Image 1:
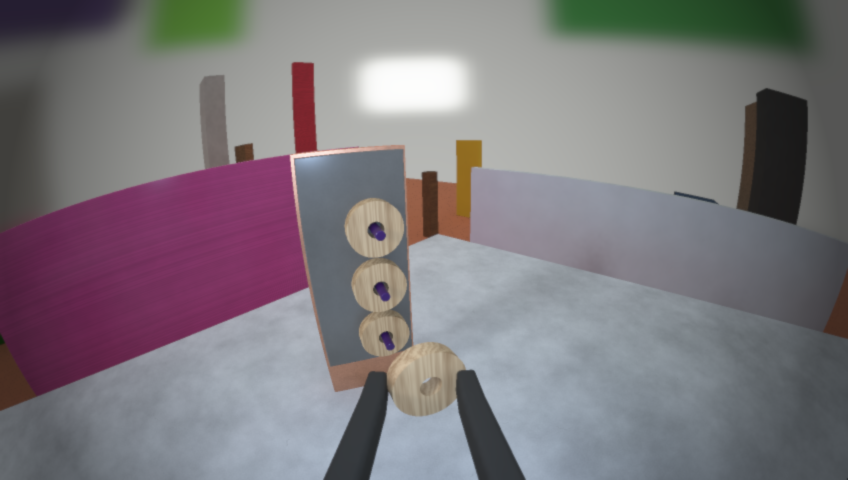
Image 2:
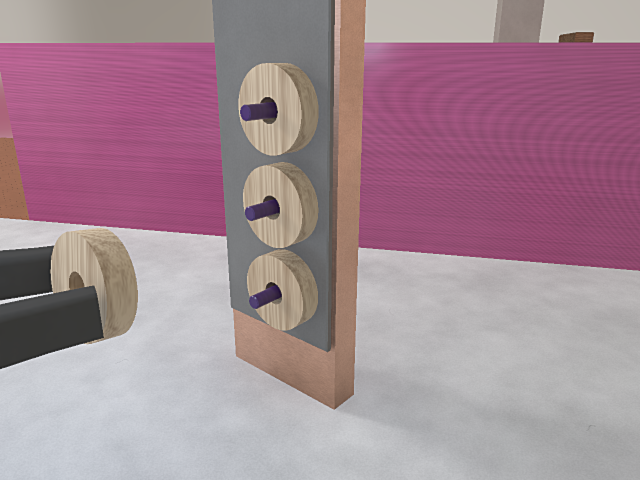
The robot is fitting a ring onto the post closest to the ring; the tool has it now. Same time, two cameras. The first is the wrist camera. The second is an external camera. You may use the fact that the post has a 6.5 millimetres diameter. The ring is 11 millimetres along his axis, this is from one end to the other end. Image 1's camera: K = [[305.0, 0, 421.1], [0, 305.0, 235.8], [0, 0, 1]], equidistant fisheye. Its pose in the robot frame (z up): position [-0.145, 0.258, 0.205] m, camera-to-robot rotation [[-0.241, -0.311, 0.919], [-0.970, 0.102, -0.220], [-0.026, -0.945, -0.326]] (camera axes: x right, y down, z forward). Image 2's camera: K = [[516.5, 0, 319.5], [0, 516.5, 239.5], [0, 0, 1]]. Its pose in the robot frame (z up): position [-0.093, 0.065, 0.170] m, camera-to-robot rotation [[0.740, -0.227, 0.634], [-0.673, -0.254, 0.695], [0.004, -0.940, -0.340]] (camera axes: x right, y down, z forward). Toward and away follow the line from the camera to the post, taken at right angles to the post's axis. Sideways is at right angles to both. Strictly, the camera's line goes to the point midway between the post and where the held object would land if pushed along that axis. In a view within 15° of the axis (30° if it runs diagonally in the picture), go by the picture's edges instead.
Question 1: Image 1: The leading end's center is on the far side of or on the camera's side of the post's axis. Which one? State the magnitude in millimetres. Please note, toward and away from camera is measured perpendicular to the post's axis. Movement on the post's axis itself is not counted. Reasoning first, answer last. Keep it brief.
Image 1: leading end at [422, 374], post at [385, 297]
Image 2: leading end at [107, 281], post at [249, 214]
Let g be the gap along the axis, d the offset away from image 1's camera, and s the offset to the right in image 1
s ≈ -3.2 mm
In image 1 it looks 42.5 mm out along the axis: 0.54 g + 0.84 d + 0.01 s = 42.5
In image 2 it looks 53.0 mm out along the axis: 0.77 g + 0.03 d - 0.63 s = 53.0
Solving: g = 65.9 mm, d = 8.3 mm
So: 8.3 mm to the far side
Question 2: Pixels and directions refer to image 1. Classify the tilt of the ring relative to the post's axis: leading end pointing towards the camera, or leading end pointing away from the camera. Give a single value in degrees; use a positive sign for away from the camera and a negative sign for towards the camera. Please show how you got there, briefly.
If it were straight, the ring would be seen about 48° from end-on
It's seen about 41° from end-on
Its back end leans 48 - 41 = 7° towards the camera, so its leading end points away from the camera
So: 7
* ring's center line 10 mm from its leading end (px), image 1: [430, 385]
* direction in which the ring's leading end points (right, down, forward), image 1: [-0.37, -0.16, 0.92]
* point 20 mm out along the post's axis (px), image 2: [211, 225]
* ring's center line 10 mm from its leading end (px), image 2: [79, 287]
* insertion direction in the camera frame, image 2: [0.65, -0.26, 0.72]
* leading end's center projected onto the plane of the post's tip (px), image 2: [249, 234]
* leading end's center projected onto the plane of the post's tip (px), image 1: [386, 309]
